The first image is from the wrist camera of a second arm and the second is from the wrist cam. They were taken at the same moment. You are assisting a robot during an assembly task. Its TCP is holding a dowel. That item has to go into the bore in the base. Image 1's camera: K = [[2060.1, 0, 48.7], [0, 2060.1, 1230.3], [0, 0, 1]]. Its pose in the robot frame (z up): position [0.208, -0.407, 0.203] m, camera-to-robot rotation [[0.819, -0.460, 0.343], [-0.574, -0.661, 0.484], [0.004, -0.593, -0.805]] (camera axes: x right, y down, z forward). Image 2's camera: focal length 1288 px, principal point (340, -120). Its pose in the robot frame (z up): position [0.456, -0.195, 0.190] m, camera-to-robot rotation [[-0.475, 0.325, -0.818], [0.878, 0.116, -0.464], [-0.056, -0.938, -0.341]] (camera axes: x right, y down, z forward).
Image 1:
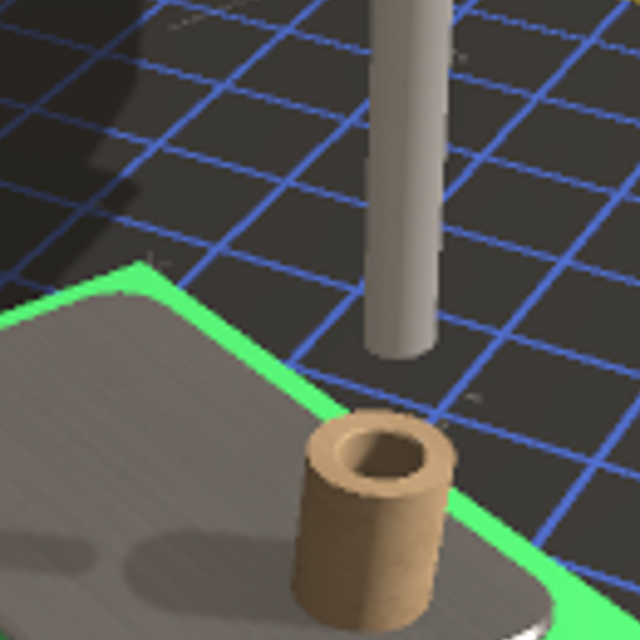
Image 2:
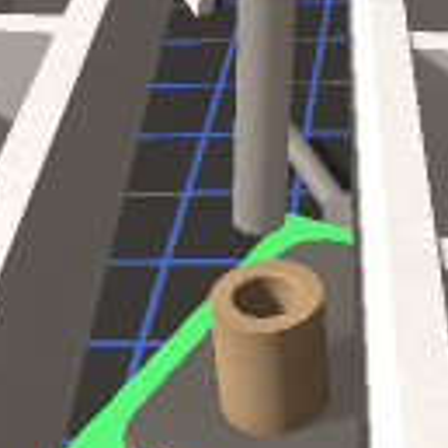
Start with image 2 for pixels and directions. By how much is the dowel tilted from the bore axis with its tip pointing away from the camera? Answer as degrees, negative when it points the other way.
1
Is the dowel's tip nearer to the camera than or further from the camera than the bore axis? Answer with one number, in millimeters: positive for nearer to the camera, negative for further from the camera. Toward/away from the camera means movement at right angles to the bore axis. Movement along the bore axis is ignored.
0.4
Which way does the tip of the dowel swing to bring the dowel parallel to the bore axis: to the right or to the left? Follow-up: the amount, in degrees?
right, 6°
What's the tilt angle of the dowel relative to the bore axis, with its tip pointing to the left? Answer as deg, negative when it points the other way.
6
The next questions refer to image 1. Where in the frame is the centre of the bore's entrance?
(380, 452)
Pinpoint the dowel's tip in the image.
(398, 343)
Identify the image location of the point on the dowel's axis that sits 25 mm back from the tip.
(409, 63)
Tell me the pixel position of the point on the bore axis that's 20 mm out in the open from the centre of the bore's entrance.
(410, 257)
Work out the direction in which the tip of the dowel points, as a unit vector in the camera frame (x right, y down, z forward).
[0.09, 0.63, 0.77]
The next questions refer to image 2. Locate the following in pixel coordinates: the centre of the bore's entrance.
(266, 294)
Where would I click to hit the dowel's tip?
(259, 221)
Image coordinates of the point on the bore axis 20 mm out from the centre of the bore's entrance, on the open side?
(254, 160)
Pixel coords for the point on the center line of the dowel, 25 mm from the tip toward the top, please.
(265, 42)
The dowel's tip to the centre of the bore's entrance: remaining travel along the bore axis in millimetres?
11.4 mm
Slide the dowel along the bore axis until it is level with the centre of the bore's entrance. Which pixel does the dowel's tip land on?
(265, 296)
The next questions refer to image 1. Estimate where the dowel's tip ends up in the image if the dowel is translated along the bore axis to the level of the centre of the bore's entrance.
(382, 450)
